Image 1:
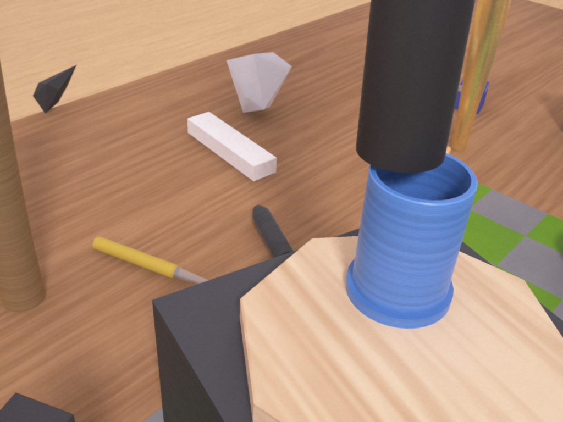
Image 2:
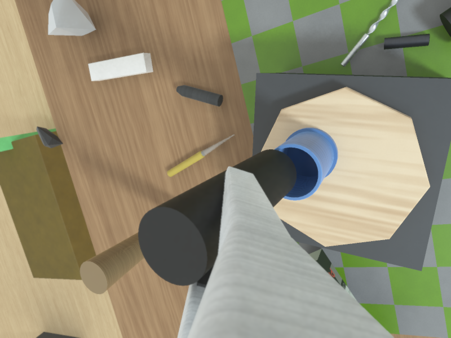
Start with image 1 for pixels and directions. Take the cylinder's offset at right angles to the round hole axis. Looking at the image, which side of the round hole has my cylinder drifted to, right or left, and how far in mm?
Left, 8.3 mm
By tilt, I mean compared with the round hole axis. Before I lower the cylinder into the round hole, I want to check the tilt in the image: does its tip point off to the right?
Yes
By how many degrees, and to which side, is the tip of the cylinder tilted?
2.0° to the right
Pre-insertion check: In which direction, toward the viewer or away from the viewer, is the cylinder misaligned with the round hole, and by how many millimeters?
Away from the viewer, 6.4 mm
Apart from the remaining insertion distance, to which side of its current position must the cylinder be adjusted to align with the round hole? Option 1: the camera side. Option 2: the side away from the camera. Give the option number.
1
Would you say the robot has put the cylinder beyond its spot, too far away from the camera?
Yes
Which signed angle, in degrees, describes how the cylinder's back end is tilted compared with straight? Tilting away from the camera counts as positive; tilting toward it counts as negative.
+2.0°
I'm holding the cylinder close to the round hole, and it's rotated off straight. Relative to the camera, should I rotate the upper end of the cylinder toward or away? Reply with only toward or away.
toward
